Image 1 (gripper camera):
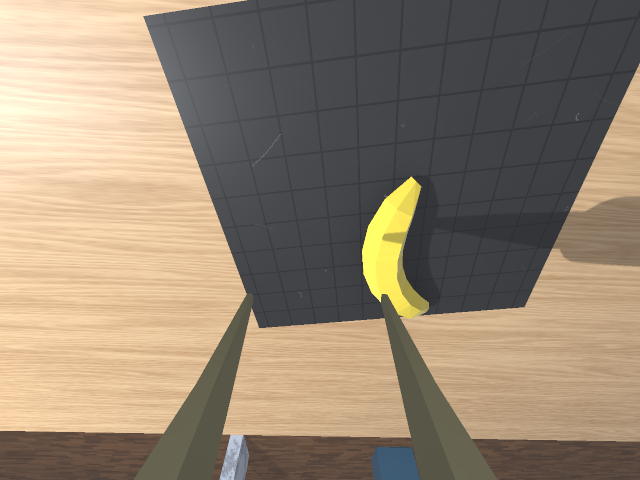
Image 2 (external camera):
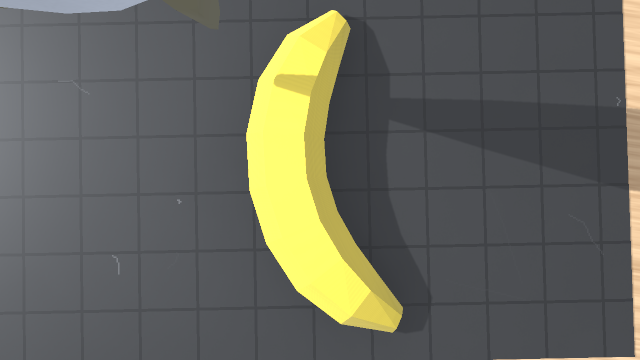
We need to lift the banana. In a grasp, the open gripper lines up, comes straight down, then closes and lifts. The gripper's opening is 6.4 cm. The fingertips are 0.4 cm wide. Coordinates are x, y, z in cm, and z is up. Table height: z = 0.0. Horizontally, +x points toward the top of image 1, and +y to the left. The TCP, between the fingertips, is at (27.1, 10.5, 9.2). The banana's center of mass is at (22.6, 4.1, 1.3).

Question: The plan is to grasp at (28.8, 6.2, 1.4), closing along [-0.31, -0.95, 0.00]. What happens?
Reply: It slips out of the fingers as they lift.
